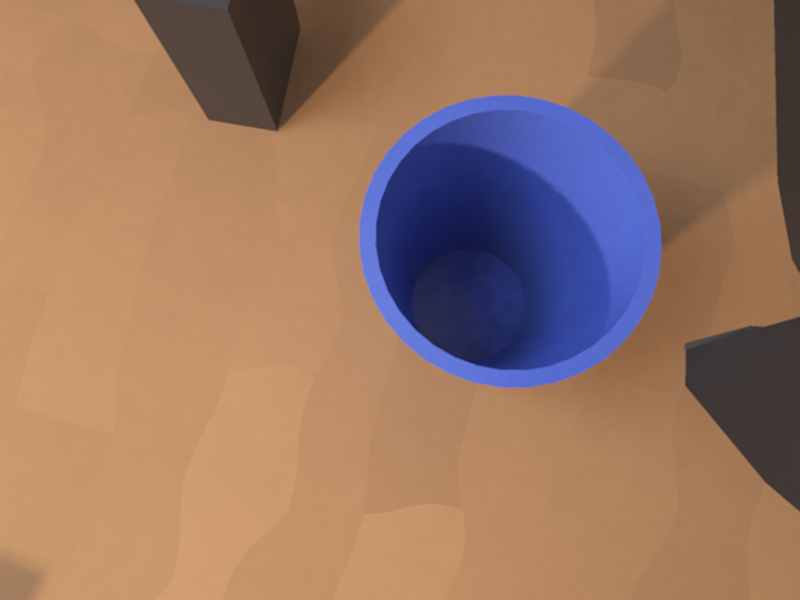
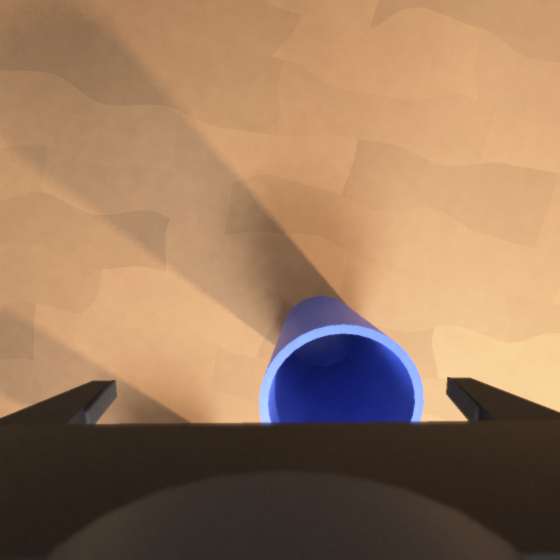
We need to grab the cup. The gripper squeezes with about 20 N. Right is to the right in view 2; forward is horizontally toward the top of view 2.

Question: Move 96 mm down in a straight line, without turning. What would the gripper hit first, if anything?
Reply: The cup
